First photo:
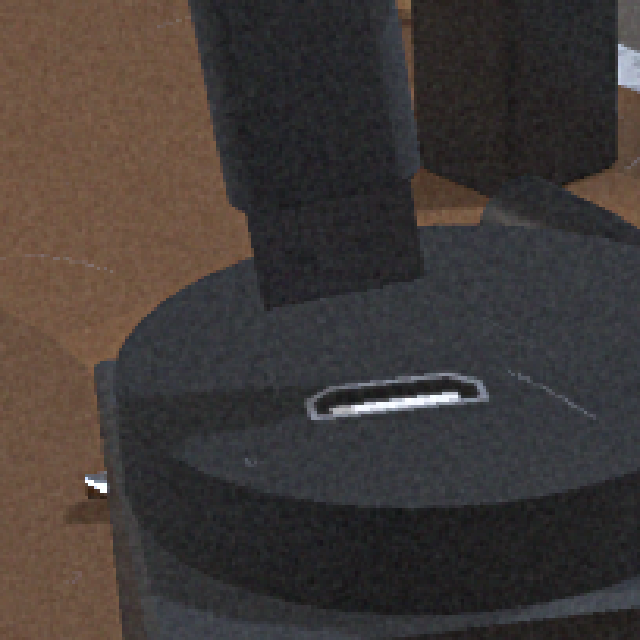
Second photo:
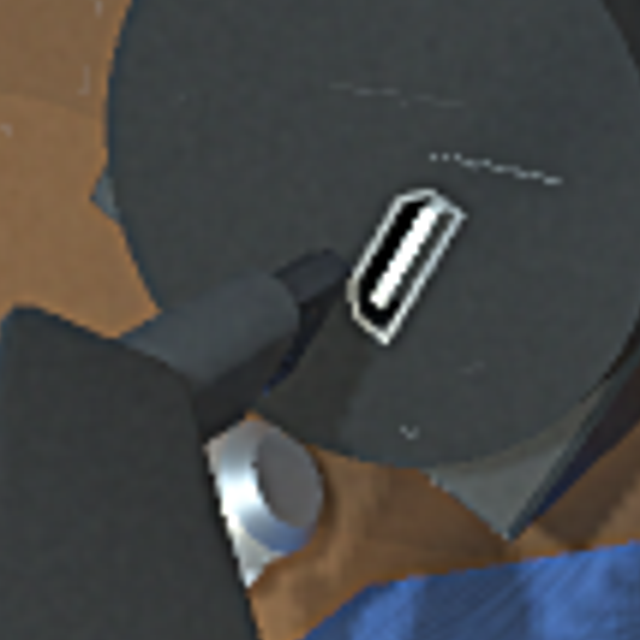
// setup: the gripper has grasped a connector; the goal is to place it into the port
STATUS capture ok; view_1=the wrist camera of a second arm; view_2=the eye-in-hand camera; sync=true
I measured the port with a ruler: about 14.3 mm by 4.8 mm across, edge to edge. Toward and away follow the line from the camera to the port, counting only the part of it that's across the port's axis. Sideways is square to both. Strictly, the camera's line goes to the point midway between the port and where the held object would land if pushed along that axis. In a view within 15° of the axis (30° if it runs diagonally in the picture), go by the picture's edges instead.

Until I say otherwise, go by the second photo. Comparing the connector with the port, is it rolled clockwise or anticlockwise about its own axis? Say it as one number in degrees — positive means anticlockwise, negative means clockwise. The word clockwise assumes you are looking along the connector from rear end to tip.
-3
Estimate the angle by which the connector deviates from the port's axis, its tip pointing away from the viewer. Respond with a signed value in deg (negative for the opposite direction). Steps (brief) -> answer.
If it were straight, the connector would be seen about 36° from end-on
It's seen about 42° from end-on
Its rear end leans 42 - 36 = 6° away from the viewer, so its tip points toward the viewer
Answer: -6
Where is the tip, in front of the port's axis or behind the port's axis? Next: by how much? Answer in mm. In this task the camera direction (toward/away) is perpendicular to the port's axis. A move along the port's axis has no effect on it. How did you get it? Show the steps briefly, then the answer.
The second photo: tip at (305, 306), port at (398, 260)
The first photo: tip at (342, 284), port at (394, 395)
Let g be the gap along the axis, d the offset away from the second photo's camera, and s the offset downward in the second photo
s ≈ -0.5 mm
In the second photo it looks 9.0 mm out along the axis: 0.54 g + 0.84 d = 9.0
In the first photo it looks 9.6 mm out along the axis: 0.9 g + 0.13 d - 0.42 s = 9.6
Solving: g = 9.8 mm, d = 4.4 mm
Answer: Behind, 4.4 mm
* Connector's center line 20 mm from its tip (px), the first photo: (302, 59)
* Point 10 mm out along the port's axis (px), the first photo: (390, 288)
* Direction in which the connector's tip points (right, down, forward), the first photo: [0.17, 0.80, 0.58]
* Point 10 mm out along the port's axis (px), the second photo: (343, 291)
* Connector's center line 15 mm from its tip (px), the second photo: (199, 371)
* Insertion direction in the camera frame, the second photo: [0.56, -0.09, 0.82]
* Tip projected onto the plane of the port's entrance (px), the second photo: (360, 276)
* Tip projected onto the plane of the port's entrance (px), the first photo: (347, 388)
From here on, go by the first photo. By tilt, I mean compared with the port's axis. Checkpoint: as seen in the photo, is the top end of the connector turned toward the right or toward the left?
left
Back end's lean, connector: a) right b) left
b
